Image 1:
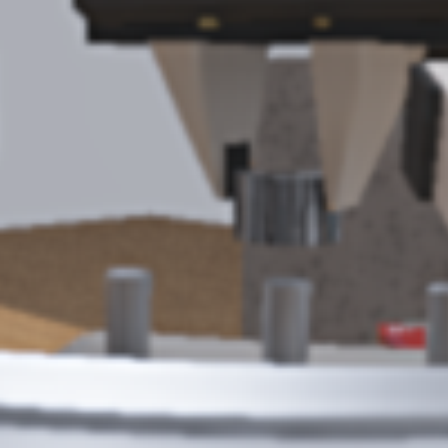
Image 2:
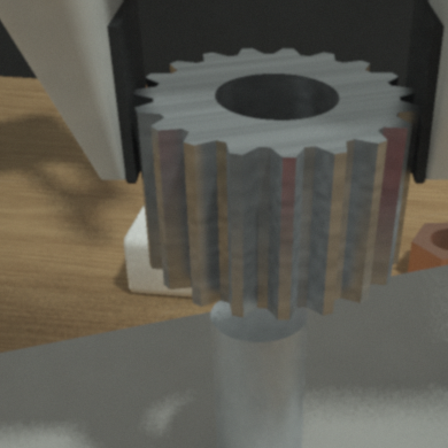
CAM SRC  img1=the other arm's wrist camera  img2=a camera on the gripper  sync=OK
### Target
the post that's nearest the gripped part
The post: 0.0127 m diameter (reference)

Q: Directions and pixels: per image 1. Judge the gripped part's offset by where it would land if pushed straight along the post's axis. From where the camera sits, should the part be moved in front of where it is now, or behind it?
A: in front
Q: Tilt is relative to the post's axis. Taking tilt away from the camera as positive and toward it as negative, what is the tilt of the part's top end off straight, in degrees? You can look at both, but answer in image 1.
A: +2°
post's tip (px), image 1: (287, 282)
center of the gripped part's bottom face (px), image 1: (286, 240)
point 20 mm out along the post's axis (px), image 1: (289, 209)
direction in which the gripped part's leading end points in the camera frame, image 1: [-0.02, 1.00, -0.04]
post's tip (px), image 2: (259, 314)
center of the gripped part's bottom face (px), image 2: (273, 247)
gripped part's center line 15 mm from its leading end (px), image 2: (276, 124)
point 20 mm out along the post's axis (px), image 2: (258, 167)
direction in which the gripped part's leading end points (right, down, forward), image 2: [-0.02, 0.74, 0.67]
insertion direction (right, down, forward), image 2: [-0.01, 0.76, 0.65]
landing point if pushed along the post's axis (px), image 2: (272, 324)
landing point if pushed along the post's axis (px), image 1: (285, 280)
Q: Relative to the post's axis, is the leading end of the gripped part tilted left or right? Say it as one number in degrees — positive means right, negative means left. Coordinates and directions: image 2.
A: -1
